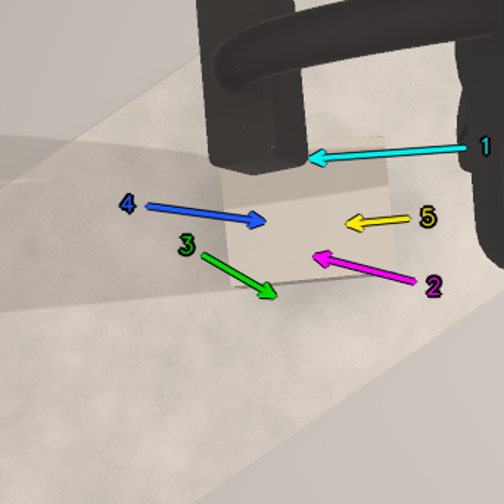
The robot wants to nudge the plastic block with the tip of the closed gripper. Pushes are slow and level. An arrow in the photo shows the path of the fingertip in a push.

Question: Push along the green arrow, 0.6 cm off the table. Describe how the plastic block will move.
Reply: It slides, and turns counterclockwise by about 20° (seen from above).
